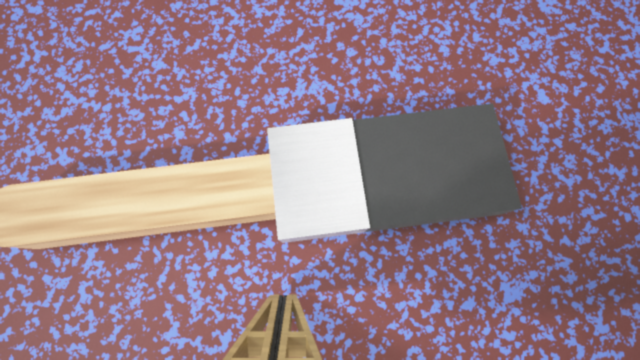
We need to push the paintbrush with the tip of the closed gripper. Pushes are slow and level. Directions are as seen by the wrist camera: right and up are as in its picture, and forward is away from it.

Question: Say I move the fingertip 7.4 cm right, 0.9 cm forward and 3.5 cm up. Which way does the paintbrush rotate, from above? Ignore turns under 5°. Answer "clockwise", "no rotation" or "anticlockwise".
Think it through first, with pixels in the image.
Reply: The push goes from (283, 300) to (520, 178).
In the image, it goes mostly right.
The center of mass is at (285, 185).
The push's line passes below the center of mass.
Pushing right, below the center of mass, turns it counterclockwise.
Answer: anticlockwise

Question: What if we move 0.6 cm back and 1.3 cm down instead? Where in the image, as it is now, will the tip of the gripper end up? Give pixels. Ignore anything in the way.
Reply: (281, 355)

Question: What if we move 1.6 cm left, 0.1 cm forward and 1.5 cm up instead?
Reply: (231, 247)
